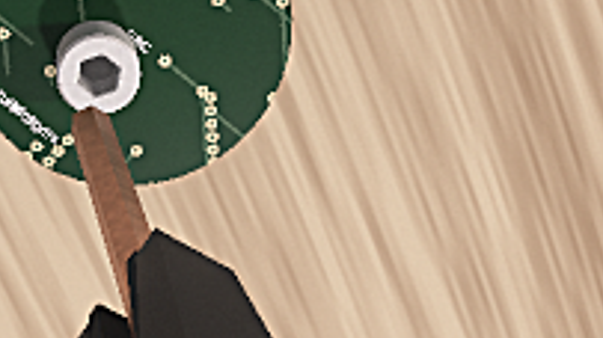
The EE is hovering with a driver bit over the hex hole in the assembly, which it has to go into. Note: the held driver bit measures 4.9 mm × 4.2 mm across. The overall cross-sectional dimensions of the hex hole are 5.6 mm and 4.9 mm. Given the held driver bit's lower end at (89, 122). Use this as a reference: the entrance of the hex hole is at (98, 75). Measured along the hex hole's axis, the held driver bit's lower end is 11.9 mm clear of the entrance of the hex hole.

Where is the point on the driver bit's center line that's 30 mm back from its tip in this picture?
(131, 250)
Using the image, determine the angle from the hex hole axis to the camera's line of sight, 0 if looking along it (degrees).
18°
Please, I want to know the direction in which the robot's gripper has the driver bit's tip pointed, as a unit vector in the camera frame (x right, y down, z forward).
[-0.11, -0.30, 0.95]
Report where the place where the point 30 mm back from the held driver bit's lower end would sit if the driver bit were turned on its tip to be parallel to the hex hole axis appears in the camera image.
(99, 225)
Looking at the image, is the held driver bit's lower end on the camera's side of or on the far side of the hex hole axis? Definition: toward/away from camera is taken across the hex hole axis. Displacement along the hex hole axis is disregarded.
Far side
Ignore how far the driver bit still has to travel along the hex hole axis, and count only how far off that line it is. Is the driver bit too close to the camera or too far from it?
Too far
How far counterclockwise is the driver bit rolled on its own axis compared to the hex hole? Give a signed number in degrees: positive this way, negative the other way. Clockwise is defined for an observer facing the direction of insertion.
8
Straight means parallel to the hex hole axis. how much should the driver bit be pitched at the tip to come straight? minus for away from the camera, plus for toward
-6°
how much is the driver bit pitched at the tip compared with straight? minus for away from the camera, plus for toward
+6°
